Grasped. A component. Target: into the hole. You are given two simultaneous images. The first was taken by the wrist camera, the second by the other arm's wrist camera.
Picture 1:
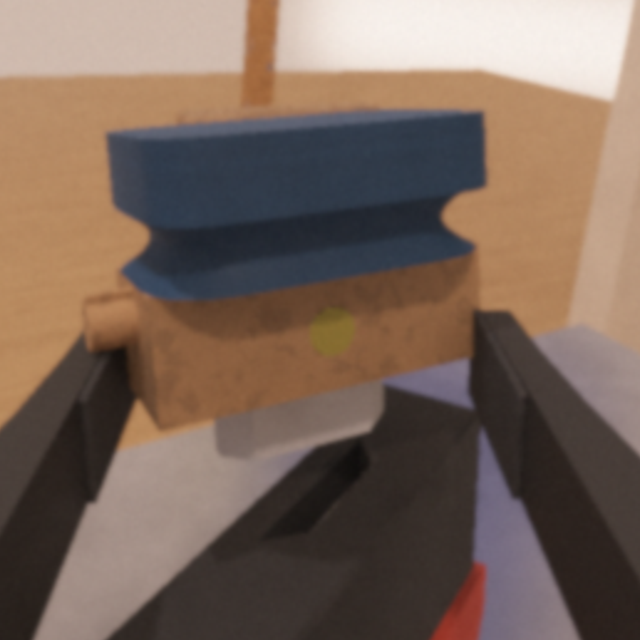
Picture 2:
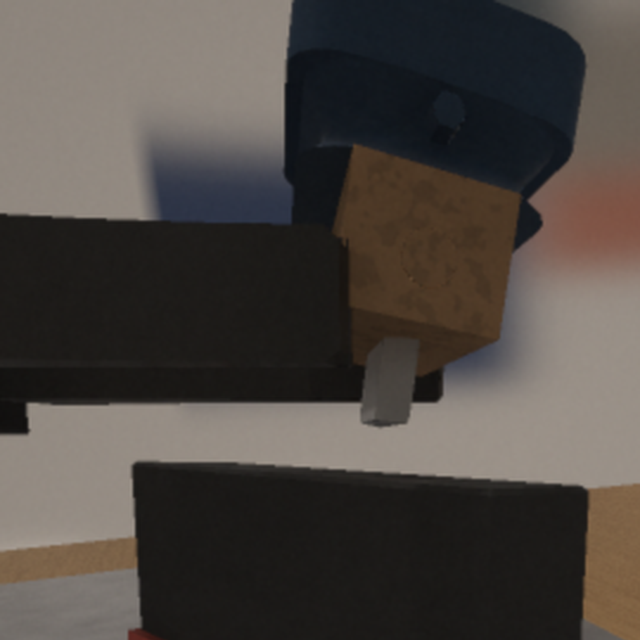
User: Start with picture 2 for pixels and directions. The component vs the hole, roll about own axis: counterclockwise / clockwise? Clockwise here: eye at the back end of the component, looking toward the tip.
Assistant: Clockwise
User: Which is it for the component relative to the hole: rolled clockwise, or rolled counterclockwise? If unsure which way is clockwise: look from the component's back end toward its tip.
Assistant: Clockwise
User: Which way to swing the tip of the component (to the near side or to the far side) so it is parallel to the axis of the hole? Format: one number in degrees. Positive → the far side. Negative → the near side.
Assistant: +1
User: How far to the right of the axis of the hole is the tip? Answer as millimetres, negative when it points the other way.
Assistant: +1
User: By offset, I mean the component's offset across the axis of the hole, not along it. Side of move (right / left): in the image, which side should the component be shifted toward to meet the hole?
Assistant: Left
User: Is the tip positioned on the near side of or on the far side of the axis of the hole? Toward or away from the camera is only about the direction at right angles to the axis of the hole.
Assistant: Far side
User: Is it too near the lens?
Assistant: No
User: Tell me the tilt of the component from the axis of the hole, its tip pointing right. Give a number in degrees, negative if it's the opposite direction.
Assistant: -7
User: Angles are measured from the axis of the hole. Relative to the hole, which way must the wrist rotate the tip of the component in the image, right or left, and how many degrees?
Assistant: Right, 7 degrees
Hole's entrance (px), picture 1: (327, 486)
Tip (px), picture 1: (310, 440)
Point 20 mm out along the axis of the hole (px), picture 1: (327, 384)
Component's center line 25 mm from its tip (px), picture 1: (301, 302)
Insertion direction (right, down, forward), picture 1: [0.01, 0.97, 0.25]
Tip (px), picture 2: (379, 423)
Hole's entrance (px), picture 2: (372, 474)
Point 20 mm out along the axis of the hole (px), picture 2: (372, 358)
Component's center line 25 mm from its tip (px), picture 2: (397, 281)
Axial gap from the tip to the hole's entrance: 9 mm
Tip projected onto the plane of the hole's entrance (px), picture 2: (379, 473)
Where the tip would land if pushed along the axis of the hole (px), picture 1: (310, 485)
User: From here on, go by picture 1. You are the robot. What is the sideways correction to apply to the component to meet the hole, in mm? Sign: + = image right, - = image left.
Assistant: +3 mm
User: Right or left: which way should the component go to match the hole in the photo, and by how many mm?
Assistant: Right, 3 mm
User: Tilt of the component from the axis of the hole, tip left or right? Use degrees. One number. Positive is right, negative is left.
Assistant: +3
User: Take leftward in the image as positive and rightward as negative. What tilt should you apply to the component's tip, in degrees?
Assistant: 3°
